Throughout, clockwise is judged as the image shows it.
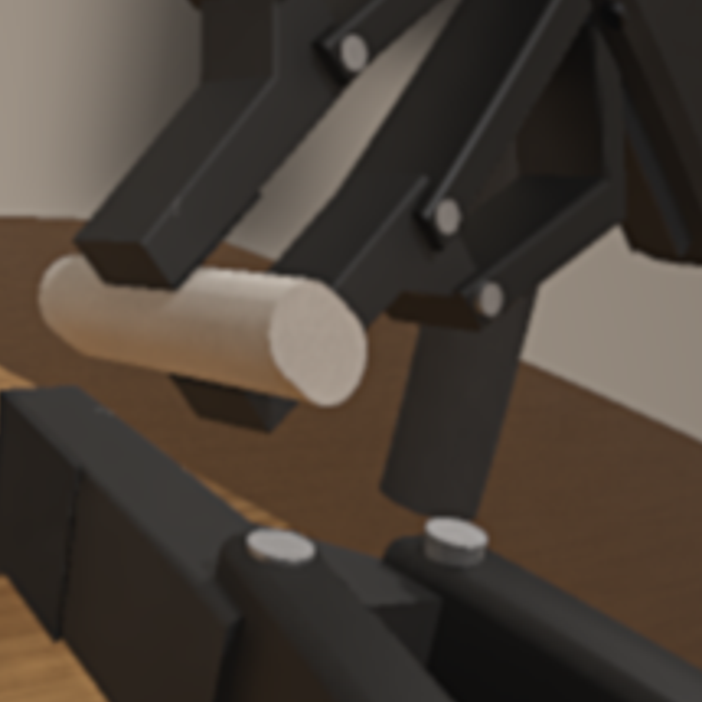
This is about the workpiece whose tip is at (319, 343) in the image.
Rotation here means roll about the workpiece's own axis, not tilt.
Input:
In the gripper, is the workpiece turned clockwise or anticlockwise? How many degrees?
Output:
13° anticlockwise

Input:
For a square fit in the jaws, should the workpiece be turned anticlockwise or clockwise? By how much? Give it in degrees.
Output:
13° clockwise
